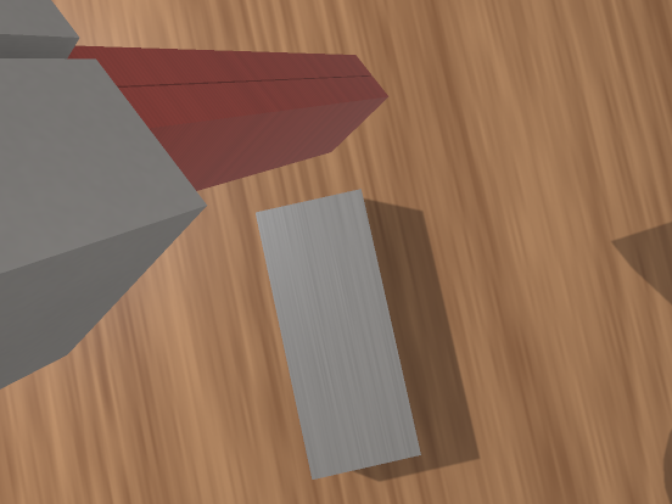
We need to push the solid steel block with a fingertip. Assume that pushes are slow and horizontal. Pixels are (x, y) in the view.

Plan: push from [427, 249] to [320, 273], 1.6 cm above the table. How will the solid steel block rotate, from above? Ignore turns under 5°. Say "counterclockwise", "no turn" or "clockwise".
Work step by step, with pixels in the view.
In the view, it goes mostly left.
The center of mass is at [338, 328].
The push's line passes above the center of mass.
Pushing left, above the center of mass, turns it counterclockwise.
Answer: counterclockwise
